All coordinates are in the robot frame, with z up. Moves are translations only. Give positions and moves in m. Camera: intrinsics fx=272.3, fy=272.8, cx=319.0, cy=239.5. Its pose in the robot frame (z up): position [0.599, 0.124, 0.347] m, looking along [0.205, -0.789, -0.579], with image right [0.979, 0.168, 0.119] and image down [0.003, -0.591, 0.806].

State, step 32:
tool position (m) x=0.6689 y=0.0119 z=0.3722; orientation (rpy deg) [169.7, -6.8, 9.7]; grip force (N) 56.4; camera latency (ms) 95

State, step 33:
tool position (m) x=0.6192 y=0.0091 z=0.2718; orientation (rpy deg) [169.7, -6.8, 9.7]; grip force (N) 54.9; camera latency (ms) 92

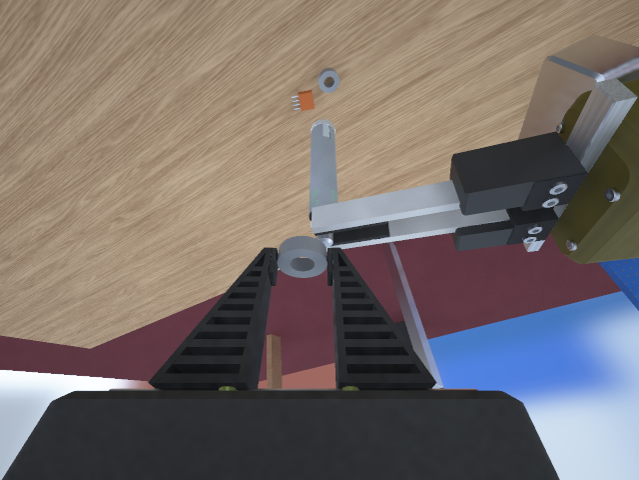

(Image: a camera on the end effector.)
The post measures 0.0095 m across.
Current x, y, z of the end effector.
x=0.6192 y=0.0091 z=0.2718
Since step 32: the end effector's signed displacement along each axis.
x=-0.0497 y=-0.0028 z=-0.1004
